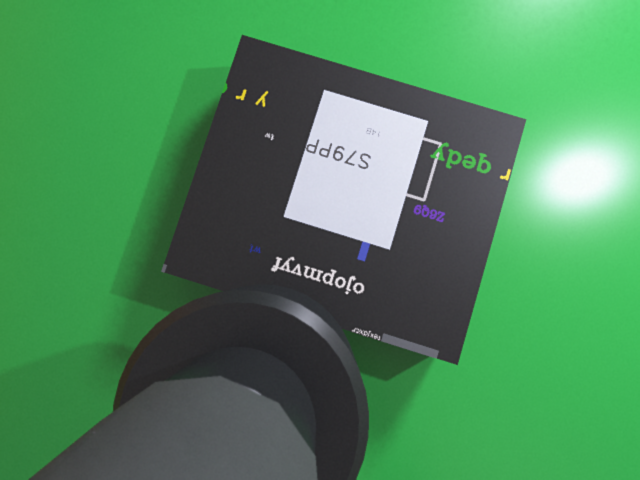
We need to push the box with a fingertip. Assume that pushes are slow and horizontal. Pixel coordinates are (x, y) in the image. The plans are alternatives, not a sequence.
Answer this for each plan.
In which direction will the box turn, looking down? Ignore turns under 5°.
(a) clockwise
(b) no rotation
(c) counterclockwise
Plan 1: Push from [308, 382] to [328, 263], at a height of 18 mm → b
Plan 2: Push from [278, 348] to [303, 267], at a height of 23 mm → b
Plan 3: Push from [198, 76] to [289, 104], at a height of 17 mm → a
